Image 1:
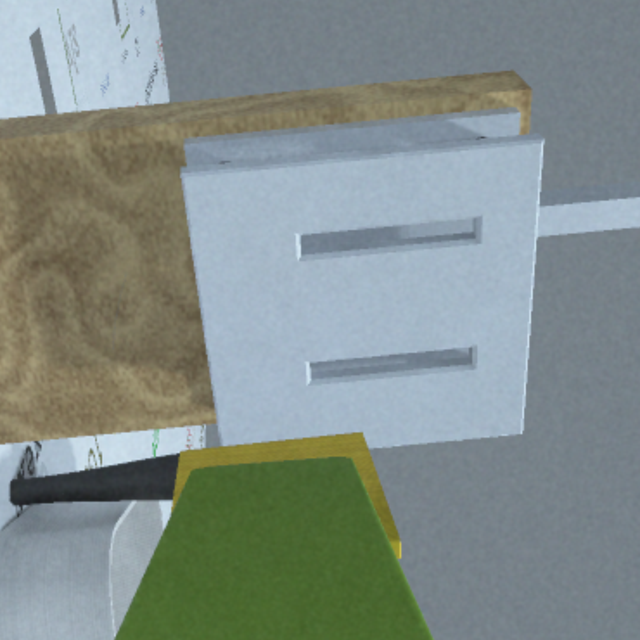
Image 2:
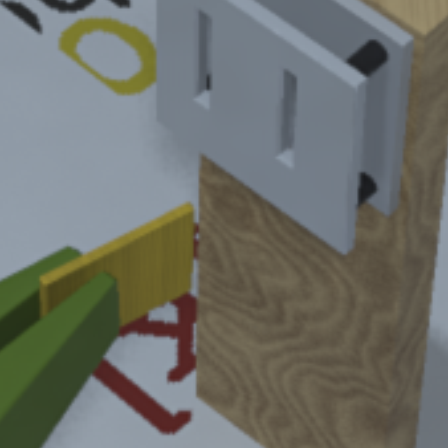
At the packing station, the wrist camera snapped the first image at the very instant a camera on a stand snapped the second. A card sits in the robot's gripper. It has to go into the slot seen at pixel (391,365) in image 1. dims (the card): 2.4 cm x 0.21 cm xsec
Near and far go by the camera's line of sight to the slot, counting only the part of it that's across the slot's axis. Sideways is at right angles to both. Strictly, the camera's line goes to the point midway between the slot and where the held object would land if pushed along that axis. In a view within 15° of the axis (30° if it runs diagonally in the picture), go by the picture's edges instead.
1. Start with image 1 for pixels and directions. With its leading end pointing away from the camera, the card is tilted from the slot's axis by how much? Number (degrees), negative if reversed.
+14
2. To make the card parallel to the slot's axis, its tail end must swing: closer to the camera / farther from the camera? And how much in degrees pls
farther, 14°
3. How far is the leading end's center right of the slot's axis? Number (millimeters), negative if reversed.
-18.7
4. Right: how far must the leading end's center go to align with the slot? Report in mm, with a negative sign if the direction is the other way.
+18.7
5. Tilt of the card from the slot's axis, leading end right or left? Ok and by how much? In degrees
left, 2°
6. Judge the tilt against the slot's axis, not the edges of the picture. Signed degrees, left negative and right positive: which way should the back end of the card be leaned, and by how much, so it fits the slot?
-2°
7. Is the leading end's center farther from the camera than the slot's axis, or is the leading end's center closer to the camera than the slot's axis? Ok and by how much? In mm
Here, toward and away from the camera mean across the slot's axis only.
closer, 4.4 mm
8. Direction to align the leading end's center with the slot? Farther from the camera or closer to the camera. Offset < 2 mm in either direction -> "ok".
farther
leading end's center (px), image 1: (272, 448)
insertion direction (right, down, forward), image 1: [-0.06, -0.57, 0.82]
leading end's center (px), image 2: (191, 245)
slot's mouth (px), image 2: (286, 117)
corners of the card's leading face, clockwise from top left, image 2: (189, 201), (195, 208), (192, 289), (186, 281)
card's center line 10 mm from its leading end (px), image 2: (145, 269)
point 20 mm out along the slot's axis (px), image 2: (212, 180)
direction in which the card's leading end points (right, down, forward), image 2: [0.83, -0.42, 0.37]
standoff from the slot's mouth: 22.5 mm
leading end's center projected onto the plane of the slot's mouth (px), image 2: (272, 175)
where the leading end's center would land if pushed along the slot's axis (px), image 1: (266, 362)
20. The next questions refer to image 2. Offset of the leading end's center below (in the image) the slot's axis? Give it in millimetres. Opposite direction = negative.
+6.5
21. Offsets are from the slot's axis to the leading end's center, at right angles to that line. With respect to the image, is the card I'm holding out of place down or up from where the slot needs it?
down
